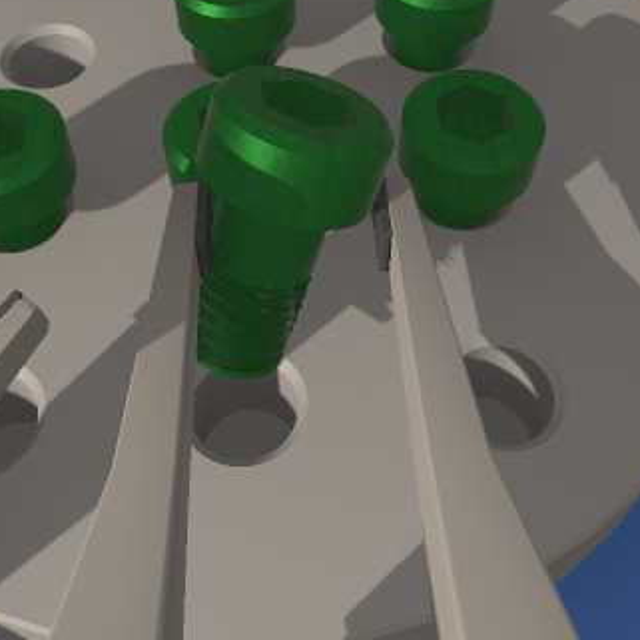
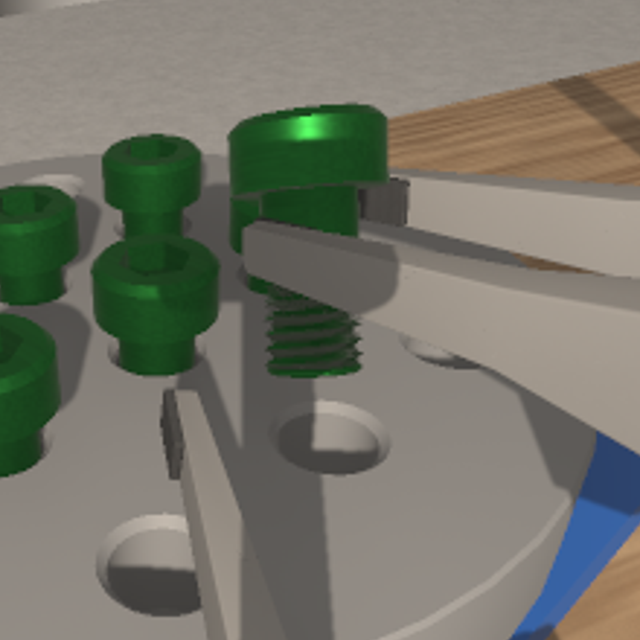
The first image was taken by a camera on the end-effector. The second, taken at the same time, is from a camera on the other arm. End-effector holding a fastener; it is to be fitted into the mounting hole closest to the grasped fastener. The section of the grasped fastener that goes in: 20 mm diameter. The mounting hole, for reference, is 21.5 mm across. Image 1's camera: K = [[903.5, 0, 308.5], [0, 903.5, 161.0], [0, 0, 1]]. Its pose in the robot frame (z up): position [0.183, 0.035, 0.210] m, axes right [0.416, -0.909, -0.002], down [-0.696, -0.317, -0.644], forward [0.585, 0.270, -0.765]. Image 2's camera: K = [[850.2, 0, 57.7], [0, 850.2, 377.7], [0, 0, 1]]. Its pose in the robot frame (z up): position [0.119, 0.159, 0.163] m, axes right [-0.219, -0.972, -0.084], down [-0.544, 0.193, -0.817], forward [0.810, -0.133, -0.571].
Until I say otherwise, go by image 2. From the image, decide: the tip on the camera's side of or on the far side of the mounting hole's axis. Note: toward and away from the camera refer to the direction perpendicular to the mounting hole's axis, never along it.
far side

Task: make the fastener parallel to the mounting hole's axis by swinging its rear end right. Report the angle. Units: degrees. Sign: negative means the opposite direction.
8

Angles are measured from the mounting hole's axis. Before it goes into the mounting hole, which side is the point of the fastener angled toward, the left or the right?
It's angled toward the right.

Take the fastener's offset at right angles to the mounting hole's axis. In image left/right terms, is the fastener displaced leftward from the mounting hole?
Yes

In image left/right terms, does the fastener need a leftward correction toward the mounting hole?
No

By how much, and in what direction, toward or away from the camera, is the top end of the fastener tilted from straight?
26° away from the camera

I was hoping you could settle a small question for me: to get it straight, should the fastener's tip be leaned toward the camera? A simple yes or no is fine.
No
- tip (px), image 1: (232,345)
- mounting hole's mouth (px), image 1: (243,403)
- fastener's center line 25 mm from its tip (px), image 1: (266,236)
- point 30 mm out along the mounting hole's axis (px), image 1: (233,327)
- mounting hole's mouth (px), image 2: (328,435)
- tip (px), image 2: (313,371)
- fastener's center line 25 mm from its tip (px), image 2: (309,251)
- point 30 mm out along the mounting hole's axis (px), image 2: (343,317)
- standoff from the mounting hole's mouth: 15.5 mm
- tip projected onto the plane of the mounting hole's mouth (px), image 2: (307,429)
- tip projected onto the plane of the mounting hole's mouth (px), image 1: (237,382)
